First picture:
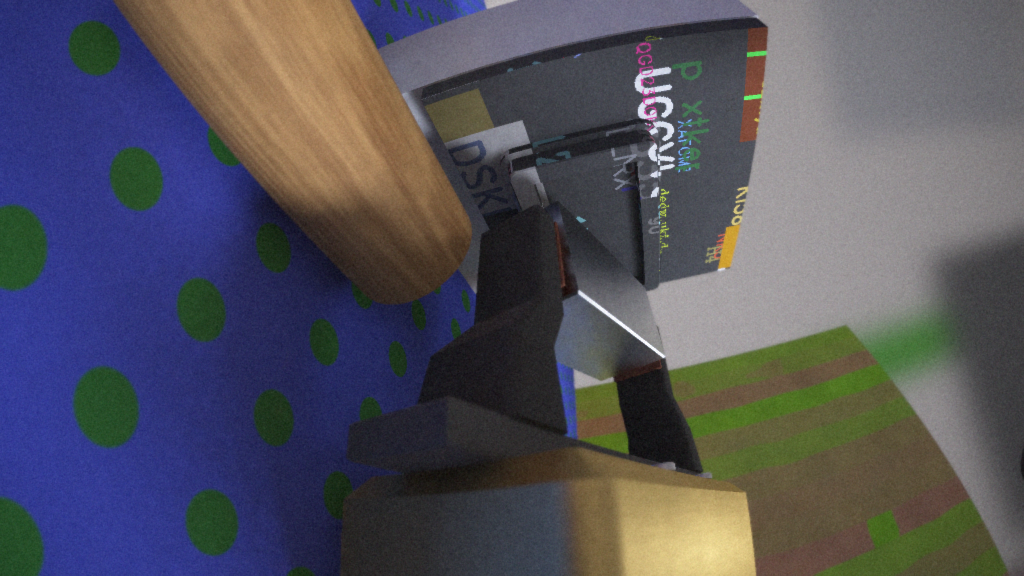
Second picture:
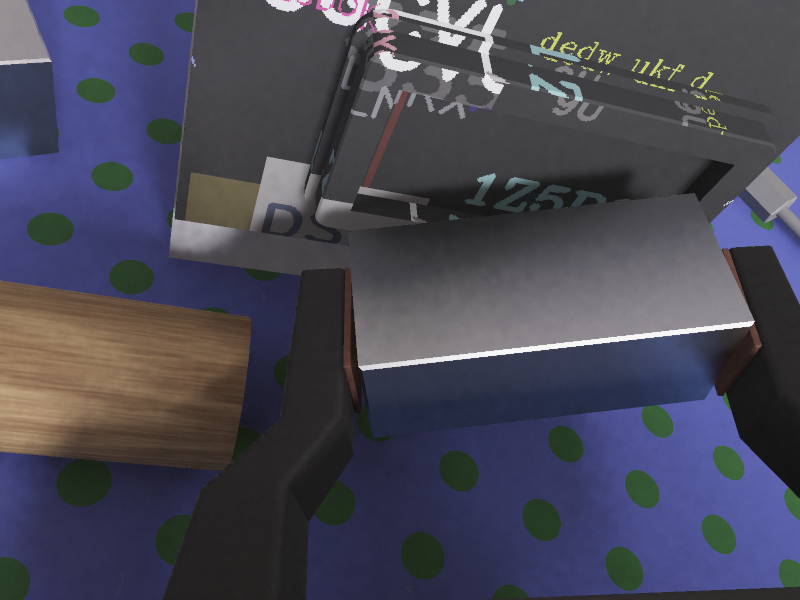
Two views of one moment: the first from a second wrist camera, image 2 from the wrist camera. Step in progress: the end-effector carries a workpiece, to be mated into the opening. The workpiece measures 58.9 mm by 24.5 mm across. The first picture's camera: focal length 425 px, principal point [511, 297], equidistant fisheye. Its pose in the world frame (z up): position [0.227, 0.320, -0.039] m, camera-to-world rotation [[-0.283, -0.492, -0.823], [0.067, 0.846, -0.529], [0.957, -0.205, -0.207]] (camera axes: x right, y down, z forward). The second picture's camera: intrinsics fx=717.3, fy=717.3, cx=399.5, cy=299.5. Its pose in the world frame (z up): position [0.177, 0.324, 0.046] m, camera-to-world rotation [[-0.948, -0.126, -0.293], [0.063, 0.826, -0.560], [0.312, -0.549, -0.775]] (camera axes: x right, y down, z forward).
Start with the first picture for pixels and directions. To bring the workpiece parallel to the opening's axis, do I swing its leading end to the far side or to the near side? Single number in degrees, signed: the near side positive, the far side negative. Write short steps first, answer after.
If it were straight, the workpiece would be seen about 55° from end-on
It's seen about 57° from end-on
Its back end leans 57 - 55 = 2° to the far side, so its leading end points to the near side
Answer: -2
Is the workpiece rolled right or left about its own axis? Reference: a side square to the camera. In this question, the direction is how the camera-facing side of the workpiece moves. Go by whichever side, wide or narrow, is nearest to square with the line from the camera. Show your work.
Across its leading end, its midline runs from [543, 282] to [608, 251]
Square to the camera, that would run from [537, 276] to [611, 259]
So it's rolled about 23° left
Answer: Left
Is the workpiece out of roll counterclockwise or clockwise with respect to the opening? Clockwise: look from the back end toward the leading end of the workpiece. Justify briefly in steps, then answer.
Across its leading end, its midline runs from [543, 282] to [608, 251]
Matched to the opening, that would run from [538, 276] to [611, 258]
So it's rolled about 21° counterclockwise
Answer: Counterclockwise
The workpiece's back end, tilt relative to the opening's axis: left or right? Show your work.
Leading end at [574, 267]
20 mm back along its center line: [587, 325]
If it were straight, that would be at [585, 324]
The difference has a component of 2.5 px right
At about 3.52 px/mm, that's 2.5 / 3.52 = 0.7 mm
Its back end leans asin(0.7 / 20) = 2° that way, so its leading end points left
Answer: Right
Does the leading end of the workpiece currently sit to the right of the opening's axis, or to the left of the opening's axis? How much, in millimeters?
Left, 9.4 mm
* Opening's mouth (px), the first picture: [600, 242]
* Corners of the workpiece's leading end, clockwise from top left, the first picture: [484, 242], [556, 200], [643, 287], [586, 312]
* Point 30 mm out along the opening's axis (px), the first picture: [618, 325]
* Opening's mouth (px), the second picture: [540, 188]
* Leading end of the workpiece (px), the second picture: [515, 255]
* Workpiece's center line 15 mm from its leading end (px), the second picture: [532, 323]
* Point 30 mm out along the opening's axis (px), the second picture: [573, 329]
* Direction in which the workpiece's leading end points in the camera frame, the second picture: [-0.10, -0.81, 0.58]
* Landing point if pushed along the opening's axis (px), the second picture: [508, 219]
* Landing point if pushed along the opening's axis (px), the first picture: [570, 245]
